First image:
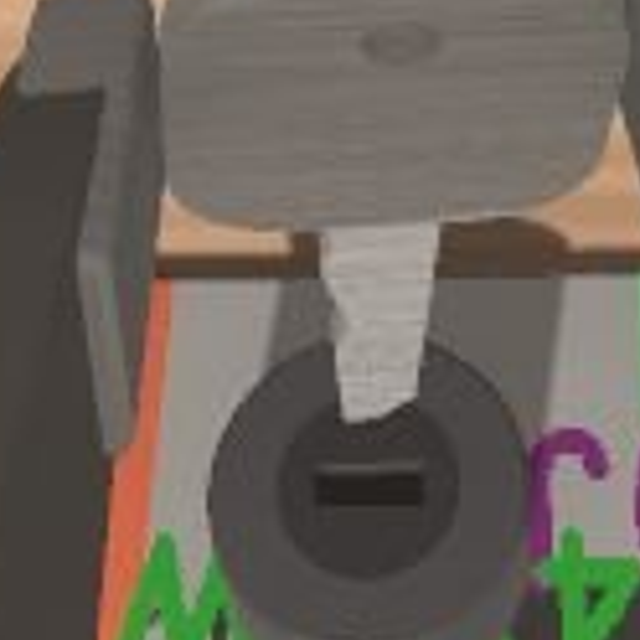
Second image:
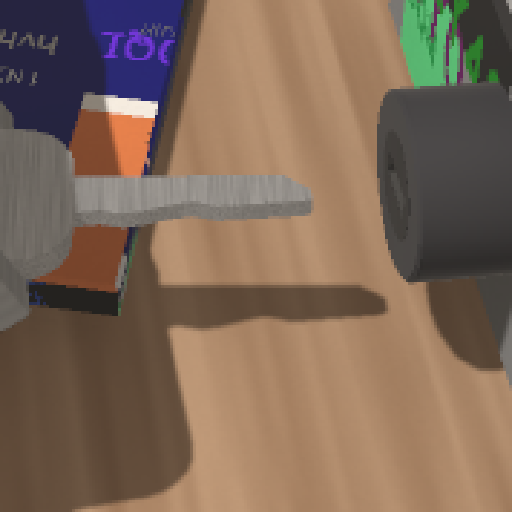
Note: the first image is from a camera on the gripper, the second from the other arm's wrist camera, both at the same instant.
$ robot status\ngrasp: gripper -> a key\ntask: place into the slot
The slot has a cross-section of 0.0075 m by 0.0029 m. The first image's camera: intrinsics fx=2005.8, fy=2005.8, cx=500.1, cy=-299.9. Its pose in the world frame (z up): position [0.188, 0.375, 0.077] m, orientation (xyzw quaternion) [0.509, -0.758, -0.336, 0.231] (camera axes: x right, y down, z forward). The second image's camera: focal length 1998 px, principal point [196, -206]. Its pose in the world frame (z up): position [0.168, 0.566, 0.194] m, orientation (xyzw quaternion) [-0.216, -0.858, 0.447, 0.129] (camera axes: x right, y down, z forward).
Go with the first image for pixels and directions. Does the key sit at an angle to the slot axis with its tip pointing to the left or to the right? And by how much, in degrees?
6 degrees left
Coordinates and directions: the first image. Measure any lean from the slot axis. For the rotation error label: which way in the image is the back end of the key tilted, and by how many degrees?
Right, 6°
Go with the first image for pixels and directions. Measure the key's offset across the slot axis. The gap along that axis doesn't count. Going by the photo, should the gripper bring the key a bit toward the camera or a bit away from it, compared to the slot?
A bit toward the camera, 1.5 mm.
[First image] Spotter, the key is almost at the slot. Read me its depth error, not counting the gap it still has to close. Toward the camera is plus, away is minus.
-1.5 mm
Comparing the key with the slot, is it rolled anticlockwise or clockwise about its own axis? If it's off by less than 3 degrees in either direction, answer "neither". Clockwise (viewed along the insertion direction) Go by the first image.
Anticlockwise
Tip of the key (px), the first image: [359, 403]
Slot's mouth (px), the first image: [368, 484]
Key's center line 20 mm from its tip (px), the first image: [373, 263]
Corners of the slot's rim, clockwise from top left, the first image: [315, 463], [423, 462], [422, 505], [313, 506]
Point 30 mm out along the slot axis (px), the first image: [340, 289]
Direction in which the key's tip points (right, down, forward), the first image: [-0.09, 0.67, 0.74]
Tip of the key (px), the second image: [310, 201]
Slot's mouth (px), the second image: [396, 185]
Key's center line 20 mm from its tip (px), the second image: [139, 202]
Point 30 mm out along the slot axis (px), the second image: [140, 204]
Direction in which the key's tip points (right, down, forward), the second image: [1.00, 0.00, 0.04]
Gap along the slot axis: 1.01 cm
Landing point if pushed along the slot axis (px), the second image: [395, 195]
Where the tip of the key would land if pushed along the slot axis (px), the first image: [368, 462]
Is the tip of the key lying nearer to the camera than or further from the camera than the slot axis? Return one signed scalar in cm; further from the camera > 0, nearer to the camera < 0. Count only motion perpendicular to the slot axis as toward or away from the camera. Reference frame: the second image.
0.10
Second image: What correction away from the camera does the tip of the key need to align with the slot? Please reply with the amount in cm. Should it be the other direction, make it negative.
-0.10
